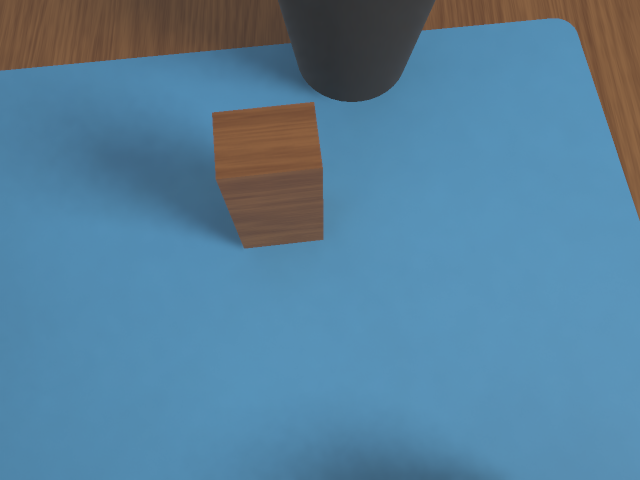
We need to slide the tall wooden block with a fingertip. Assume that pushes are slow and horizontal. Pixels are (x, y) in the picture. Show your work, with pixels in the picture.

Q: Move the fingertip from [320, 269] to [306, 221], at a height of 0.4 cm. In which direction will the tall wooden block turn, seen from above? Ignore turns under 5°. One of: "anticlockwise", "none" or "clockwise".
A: Center of mass: [274, 184]
Looking along the push, its line passes 1.1 cm right of the center of mass.
Pushing on the right turns it counterclockwise.
Answer: anticlockwise
